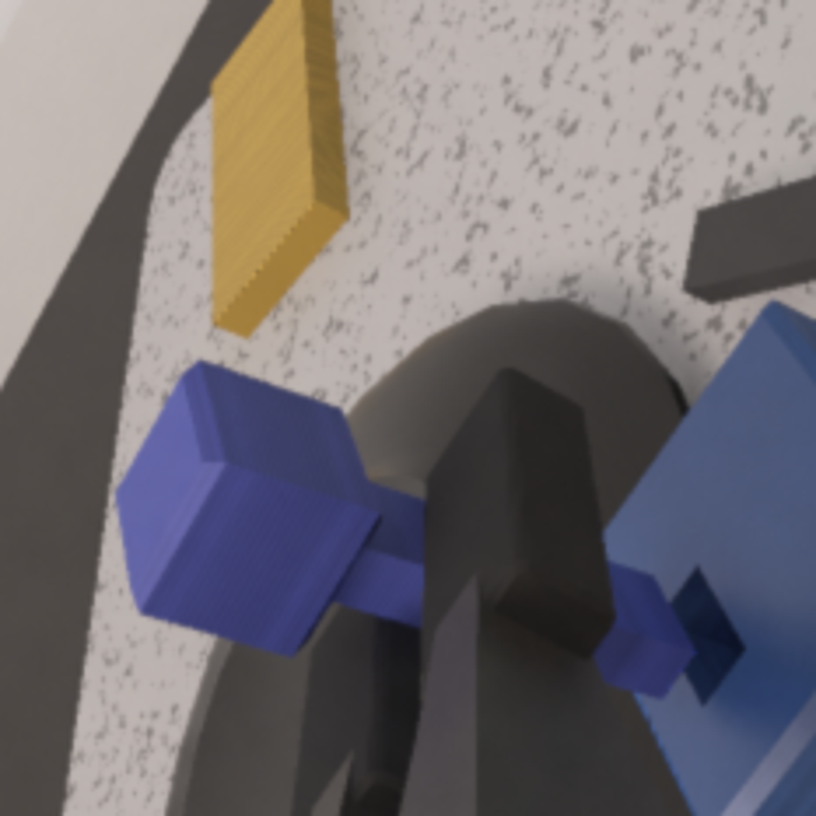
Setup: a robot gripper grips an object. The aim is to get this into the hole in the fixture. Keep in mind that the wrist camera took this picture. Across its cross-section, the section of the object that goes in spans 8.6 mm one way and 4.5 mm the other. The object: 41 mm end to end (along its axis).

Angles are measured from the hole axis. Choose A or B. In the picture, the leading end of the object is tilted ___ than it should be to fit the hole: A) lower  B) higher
B
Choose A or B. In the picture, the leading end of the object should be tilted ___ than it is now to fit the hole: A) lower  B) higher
A
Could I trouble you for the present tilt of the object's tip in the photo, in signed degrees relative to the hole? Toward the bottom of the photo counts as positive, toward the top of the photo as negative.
-2°
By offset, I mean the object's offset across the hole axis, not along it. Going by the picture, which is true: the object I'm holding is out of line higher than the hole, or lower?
lower
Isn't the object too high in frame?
No
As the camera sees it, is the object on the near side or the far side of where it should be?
the far side
